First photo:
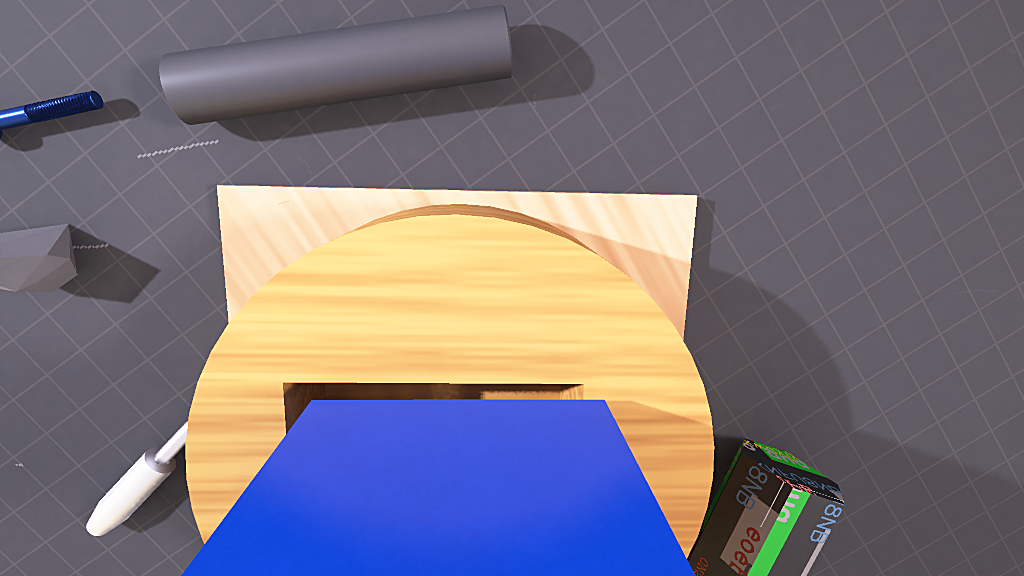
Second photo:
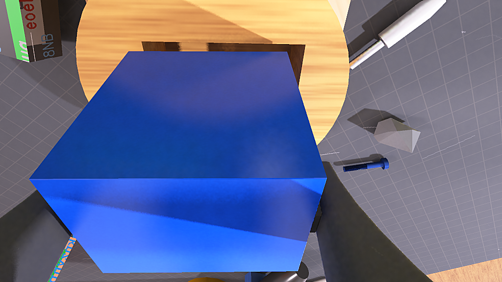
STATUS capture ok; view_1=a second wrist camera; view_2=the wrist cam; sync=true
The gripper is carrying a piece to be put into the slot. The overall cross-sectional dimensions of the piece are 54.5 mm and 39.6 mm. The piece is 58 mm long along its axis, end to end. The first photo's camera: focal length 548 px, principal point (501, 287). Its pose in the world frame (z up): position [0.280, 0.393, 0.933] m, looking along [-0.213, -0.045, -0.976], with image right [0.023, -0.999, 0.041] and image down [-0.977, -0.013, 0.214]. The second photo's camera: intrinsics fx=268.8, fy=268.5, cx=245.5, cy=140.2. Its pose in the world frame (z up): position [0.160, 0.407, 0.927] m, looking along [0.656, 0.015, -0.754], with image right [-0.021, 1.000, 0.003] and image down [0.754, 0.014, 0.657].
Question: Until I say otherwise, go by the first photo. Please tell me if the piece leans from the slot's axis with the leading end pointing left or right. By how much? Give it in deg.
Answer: right, 1°
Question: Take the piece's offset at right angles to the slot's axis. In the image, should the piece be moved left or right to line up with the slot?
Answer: Left
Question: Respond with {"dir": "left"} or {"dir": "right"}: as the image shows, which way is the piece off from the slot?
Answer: {"dir": "right"}
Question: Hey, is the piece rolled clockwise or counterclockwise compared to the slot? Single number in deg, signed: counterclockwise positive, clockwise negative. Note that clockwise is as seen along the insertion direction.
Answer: 1
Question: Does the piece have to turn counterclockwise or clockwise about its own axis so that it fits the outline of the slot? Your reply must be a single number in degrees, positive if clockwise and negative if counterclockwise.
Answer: 1
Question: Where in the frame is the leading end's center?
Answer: (459, 494)
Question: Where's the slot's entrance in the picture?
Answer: (435, 483)
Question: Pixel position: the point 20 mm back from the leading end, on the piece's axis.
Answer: (454, 567)
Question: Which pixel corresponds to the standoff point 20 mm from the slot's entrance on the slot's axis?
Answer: (426, 551)
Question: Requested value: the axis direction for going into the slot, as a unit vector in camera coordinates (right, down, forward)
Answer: [-0.04, -0.21, 0.98]
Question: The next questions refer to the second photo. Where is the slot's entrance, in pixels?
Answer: (225, 95)
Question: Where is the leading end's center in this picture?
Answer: (212, 100)
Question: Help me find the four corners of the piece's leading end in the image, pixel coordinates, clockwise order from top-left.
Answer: (128, 50), (287, 51), (277, 138), (153, 138)
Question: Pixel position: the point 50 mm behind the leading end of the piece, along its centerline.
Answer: (196, 207)
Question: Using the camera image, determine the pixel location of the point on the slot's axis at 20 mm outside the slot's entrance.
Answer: (222, 125)
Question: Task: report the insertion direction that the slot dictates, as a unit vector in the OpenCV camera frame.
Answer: [0.00, -0.66, 0.75]
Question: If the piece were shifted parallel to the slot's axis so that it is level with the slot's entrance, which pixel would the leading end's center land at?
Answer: (213, 95)
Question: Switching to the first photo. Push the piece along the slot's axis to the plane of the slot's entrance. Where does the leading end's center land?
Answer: (460, 483)
